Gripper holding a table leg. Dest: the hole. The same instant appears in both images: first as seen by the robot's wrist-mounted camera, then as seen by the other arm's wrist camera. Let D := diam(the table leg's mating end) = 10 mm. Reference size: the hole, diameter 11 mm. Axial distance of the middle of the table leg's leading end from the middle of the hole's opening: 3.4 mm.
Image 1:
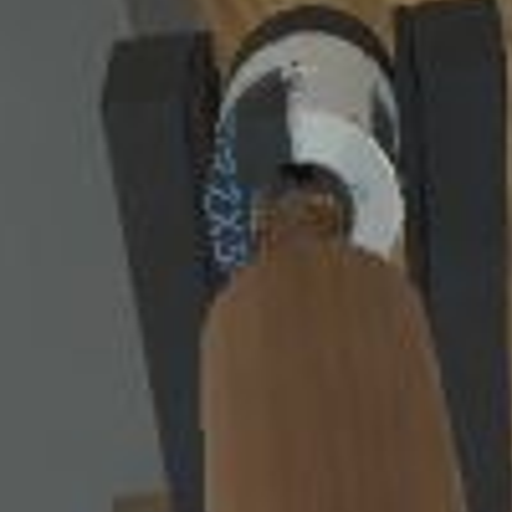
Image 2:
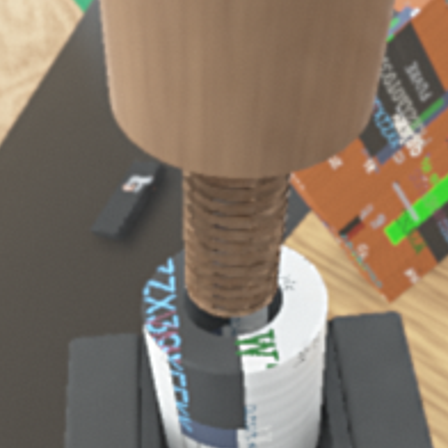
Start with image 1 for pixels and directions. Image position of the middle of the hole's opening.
(302, 215)

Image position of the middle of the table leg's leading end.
(301, 236)

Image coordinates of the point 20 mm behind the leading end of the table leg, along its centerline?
(313, 331)

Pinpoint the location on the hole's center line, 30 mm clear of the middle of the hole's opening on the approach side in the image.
(293, 343)

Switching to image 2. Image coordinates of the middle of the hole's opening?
(233, 298)

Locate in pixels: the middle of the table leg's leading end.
(231, 282)

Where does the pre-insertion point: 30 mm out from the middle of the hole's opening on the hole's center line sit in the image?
(216, 43)

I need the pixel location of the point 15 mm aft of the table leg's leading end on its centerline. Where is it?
(237, 173)

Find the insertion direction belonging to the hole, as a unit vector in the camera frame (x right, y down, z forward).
[0.10, 0.63, 0.77]

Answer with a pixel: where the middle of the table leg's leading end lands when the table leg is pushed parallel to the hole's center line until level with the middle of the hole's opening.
(233, 304)

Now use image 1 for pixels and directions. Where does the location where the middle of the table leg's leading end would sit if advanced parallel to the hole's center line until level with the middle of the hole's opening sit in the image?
(302, 223)

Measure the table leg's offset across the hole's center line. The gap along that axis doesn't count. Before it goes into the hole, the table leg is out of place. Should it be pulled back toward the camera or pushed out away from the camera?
Pulled back

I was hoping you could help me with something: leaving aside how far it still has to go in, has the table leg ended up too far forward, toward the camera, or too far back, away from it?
back

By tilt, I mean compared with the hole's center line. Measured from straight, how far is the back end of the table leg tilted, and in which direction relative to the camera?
3°, away from the camera

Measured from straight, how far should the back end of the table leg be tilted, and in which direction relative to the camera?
3°, toward the camera

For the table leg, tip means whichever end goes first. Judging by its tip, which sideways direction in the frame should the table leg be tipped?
Right

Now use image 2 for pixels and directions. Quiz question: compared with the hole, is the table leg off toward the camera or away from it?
Toward it

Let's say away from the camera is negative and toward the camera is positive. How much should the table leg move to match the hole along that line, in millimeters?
-0.9 mm
